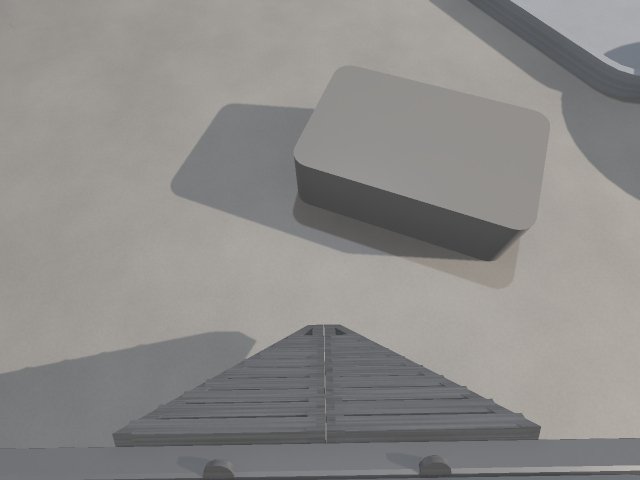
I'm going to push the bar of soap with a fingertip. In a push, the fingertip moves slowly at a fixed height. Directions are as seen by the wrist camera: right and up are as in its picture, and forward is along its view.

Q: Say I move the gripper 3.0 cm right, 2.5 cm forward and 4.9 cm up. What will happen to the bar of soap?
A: It slides along with almost no turn.

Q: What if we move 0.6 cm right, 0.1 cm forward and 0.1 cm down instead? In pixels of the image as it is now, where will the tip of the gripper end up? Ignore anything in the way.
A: (344, 333)
